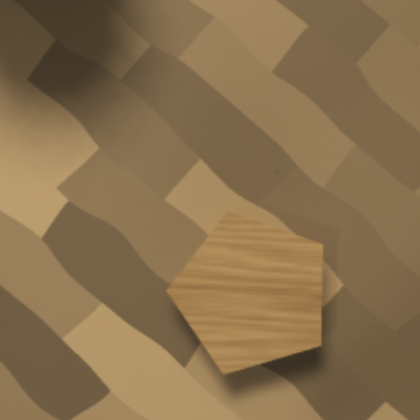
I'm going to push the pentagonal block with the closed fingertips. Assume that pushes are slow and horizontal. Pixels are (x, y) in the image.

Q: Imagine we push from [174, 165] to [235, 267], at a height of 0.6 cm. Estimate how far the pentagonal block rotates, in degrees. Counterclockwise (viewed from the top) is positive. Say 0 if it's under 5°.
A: 0

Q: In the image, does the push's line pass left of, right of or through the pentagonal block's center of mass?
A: Through it

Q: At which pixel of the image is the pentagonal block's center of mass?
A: [251, 293]

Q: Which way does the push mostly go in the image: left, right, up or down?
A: down
